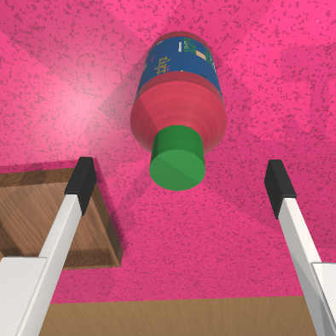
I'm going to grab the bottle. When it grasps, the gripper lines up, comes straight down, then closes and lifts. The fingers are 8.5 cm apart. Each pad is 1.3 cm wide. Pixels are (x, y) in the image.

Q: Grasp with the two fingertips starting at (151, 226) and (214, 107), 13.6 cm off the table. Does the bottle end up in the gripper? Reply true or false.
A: false
